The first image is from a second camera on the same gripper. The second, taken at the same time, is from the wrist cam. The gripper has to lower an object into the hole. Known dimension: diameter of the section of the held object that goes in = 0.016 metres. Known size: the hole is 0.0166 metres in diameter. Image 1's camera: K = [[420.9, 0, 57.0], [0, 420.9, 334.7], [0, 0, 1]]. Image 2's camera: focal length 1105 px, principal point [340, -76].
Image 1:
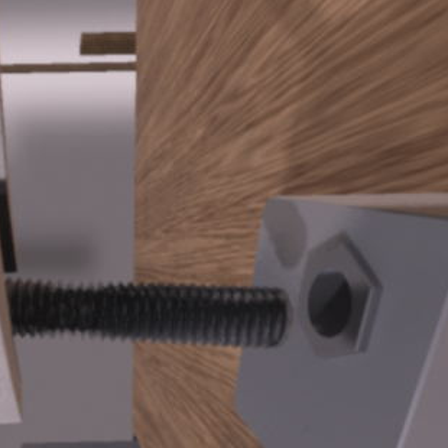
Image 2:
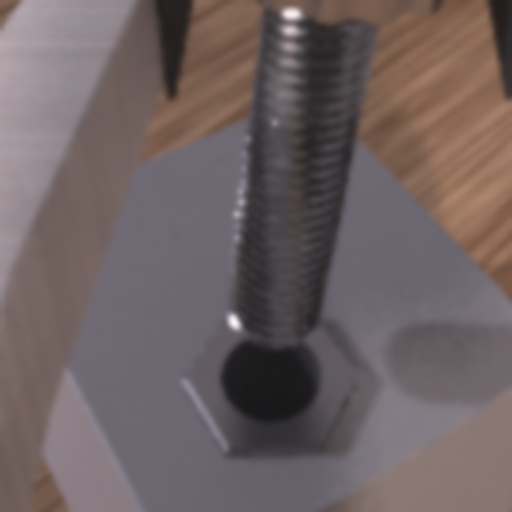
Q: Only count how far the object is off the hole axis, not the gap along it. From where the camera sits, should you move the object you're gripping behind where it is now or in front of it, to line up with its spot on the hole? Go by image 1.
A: In front
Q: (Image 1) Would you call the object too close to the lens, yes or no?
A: No
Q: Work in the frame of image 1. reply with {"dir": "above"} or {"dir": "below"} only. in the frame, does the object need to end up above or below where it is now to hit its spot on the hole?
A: {"dir": "above"}
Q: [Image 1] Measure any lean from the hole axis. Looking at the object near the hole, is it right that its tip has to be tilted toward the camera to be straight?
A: No
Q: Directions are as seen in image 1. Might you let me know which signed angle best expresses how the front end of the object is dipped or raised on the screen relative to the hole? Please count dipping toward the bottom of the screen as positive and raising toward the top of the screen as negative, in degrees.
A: +3°
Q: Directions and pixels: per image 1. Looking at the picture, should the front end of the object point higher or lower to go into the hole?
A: higher
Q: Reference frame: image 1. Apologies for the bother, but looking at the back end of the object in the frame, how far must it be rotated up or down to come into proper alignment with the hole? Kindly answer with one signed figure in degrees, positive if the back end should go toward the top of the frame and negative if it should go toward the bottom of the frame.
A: -3°
